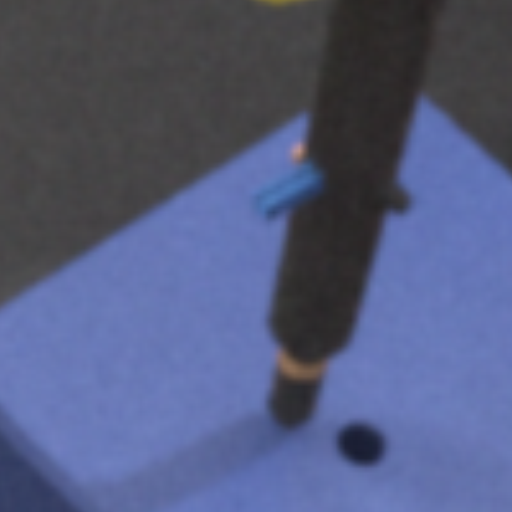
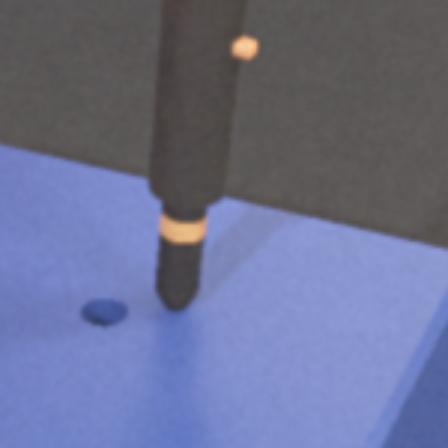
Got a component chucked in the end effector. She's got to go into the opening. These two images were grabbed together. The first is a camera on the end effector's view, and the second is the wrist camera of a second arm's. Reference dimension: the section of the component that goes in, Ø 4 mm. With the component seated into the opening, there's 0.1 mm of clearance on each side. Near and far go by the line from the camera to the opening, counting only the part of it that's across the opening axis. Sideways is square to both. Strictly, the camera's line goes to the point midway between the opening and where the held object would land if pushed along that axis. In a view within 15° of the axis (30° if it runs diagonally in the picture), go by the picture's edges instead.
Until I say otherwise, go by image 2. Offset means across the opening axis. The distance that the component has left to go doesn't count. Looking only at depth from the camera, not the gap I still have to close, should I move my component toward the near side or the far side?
Toward the near side.
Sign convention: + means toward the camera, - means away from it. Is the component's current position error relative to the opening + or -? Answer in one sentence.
The error is -.
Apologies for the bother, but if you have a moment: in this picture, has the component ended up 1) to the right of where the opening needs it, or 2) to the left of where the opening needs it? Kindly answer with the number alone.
1
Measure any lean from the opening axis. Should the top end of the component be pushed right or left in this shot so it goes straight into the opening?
Left.
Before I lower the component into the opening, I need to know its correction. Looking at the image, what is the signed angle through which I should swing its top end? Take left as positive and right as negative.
5°
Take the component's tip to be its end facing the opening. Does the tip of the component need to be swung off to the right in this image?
Yes.
